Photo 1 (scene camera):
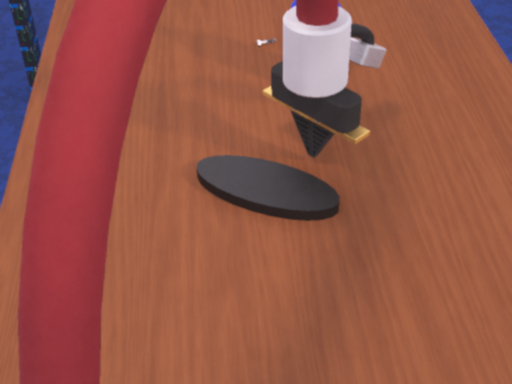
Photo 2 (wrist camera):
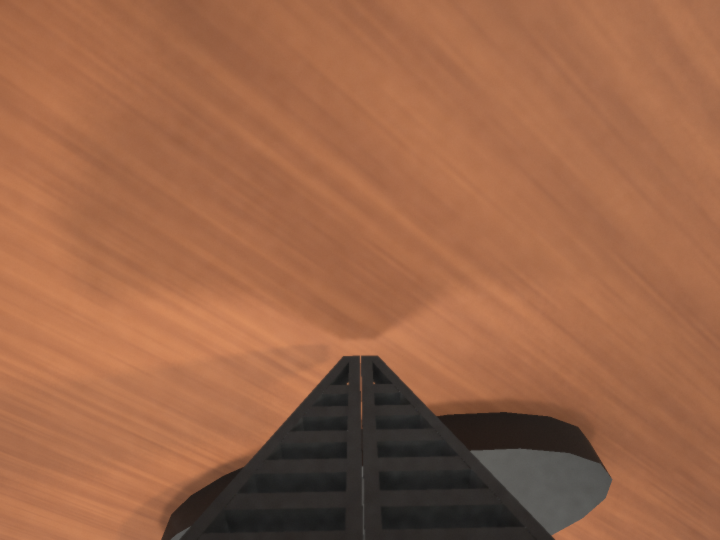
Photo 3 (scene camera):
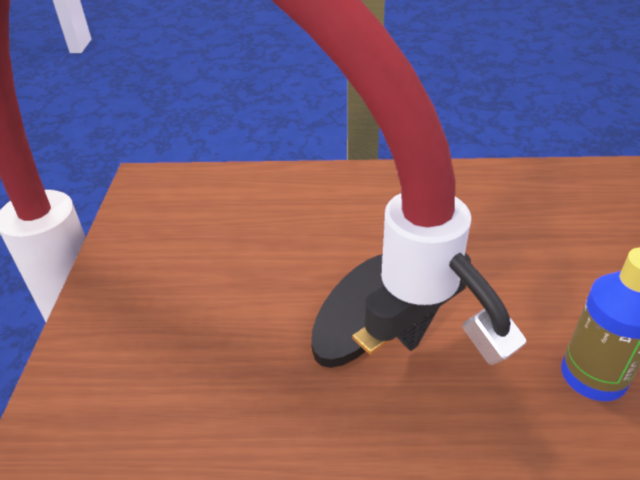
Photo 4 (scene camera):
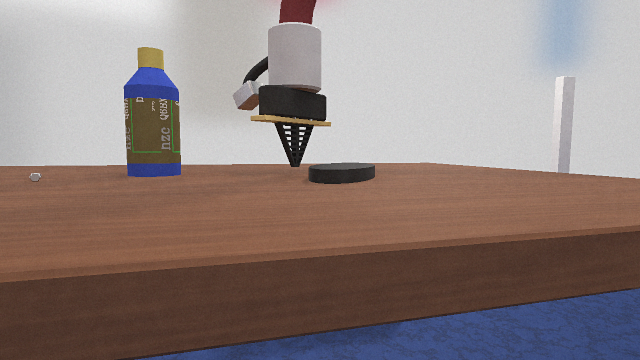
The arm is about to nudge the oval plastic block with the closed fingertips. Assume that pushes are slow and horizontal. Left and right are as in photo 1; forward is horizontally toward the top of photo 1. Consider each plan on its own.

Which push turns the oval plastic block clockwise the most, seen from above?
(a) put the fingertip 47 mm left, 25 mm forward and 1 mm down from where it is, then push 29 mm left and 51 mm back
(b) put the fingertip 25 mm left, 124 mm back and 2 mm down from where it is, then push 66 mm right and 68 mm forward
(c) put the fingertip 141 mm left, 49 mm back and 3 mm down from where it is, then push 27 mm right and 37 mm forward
(c)

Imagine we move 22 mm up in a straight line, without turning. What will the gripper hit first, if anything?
Nothing

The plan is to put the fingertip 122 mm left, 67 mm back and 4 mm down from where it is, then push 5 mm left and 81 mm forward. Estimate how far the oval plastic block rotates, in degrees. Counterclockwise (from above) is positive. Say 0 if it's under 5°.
-11

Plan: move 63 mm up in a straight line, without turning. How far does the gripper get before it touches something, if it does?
All the way

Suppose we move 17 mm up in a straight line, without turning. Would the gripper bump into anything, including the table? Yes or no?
No

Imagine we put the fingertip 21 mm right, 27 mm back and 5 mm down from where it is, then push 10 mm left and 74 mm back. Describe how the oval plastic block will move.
It slides, and turns clockwise by about 20° (seen from above).

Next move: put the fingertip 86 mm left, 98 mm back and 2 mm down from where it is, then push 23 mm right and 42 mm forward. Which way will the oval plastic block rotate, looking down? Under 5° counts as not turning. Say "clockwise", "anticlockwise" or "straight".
clockwise

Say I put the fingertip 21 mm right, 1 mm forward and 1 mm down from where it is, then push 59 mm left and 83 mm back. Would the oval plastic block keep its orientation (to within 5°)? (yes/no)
no

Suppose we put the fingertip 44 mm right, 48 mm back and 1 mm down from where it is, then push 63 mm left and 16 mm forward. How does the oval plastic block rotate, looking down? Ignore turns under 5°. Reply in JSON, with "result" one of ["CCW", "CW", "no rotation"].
{"result": "no rotation"}
